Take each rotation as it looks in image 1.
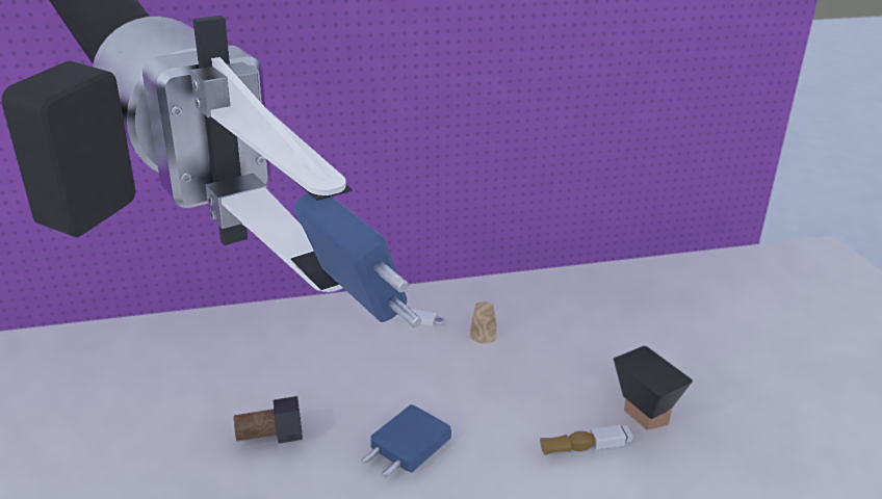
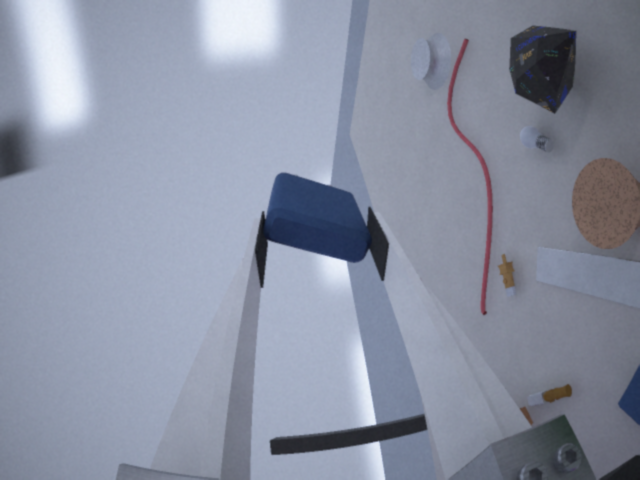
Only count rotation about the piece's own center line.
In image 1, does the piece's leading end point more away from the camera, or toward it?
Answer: Toward
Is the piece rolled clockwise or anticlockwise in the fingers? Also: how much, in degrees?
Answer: Anticlockwise, 20°
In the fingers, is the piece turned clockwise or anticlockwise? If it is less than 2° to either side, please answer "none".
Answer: Anticlockwise
